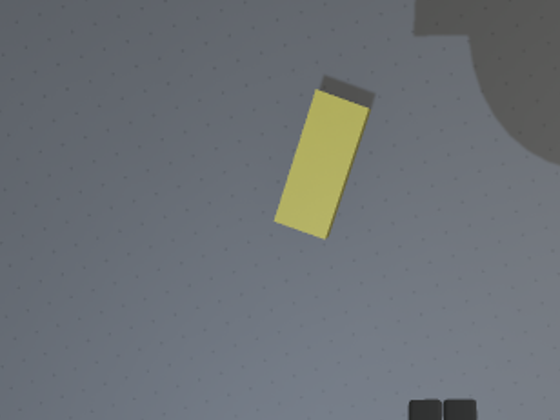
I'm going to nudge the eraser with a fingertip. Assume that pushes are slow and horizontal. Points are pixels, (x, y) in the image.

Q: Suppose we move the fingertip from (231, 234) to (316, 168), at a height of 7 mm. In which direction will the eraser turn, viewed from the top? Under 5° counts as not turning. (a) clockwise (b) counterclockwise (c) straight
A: b
